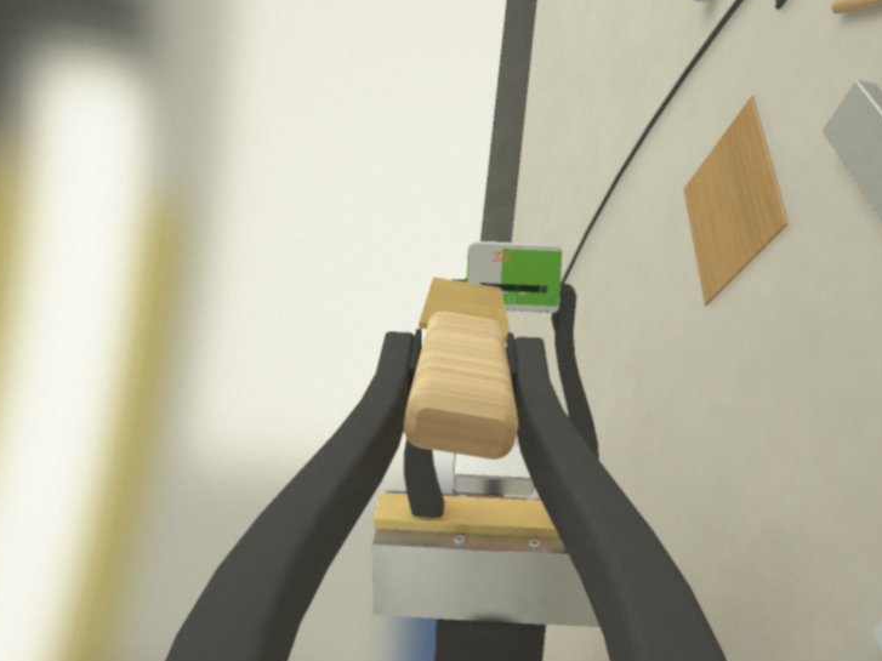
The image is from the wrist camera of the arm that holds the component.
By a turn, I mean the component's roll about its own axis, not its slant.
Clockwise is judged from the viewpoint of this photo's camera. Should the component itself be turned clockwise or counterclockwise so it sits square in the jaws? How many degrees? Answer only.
8° counterclockwise

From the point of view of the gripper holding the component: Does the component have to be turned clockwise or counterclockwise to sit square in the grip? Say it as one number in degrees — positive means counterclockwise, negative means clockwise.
8

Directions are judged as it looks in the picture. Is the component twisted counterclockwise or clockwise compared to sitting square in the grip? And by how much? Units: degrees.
8° clockwise
